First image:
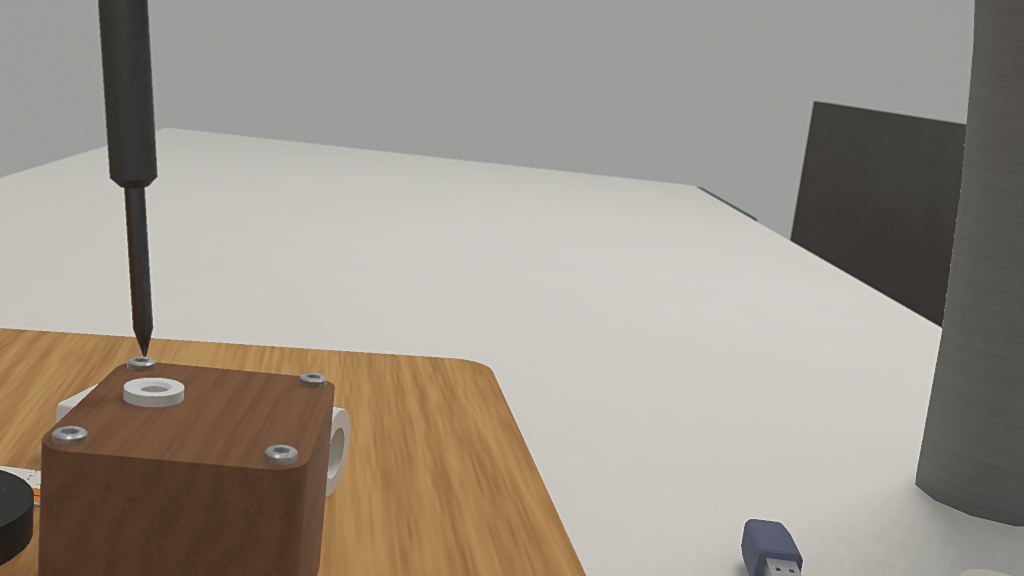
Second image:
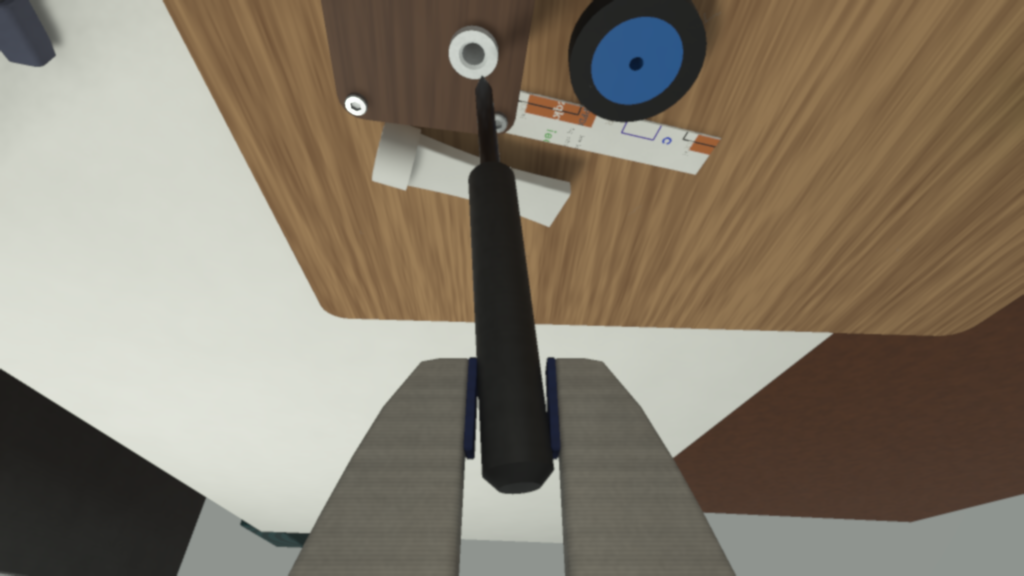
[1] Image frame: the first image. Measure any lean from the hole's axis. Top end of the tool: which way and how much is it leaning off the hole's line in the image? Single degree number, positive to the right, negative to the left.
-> -6°

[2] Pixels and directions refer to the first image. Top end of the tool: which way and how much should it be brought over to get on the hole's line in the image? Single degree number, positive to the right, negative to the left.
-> 6°

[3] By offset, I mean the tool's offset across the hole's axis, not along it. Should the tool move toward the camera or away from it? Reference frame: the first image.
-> toward

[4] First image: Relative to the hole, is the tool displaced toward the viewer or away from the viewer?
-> Away from the viewer

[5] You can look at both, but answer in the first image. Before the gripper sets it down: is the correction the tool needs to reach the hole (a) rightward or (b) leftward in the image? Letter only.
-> a
